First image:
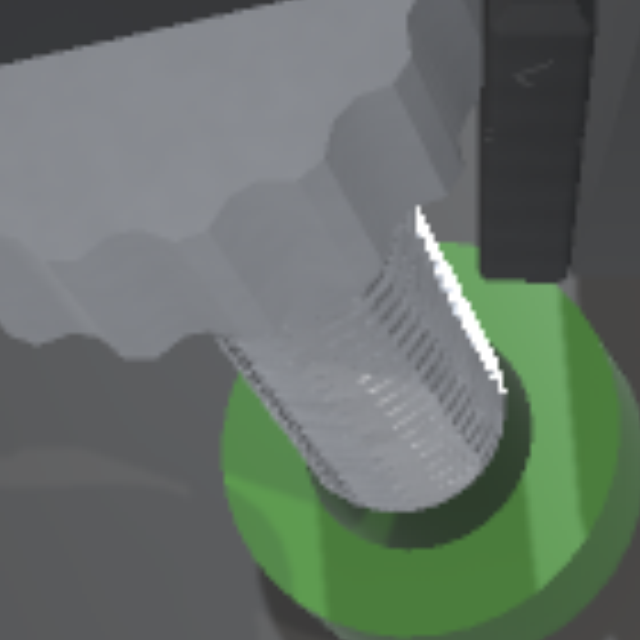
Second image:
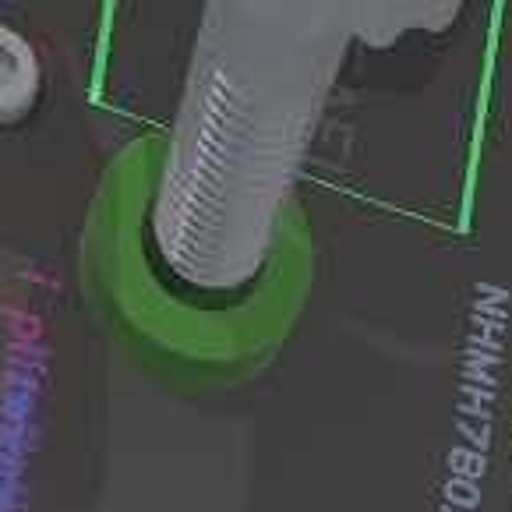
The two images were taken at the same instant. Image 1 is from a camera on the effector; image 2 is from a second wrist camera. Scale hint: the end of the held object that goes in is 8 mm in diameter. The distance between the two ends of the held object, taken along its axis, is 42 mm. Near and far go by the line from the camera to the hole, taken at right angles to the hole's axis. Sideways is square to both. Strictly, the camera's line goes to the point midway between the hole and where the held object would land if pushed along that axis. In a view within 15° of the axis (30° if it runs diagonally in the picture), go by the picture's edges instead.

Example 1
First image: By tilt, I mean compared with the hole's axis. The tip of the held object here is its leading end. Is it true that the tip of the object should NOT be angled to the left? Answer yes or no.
yes
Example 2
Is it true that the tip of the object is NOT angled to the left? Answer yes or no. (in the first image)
no
